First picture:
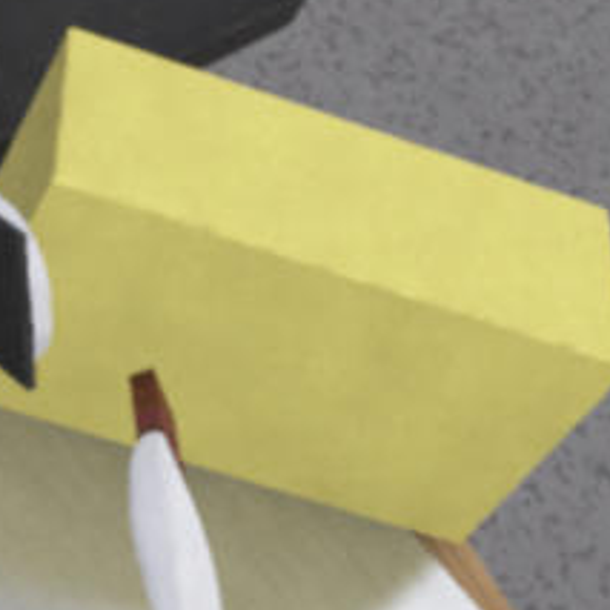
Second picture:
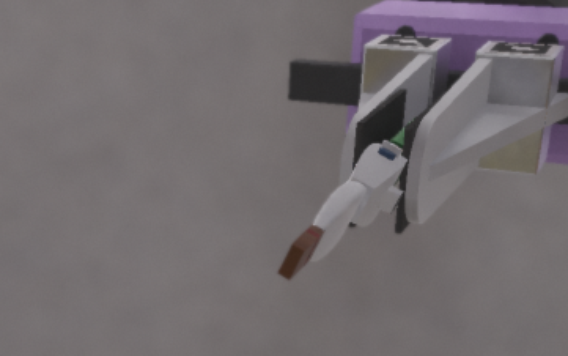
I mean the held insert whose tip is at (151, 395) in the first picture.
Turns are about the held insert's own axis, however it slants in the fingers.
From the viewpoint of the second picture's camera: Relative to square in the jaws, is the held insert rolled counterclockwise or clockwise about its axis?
Clockwise

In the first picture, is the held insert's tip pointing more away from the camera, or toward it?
Away
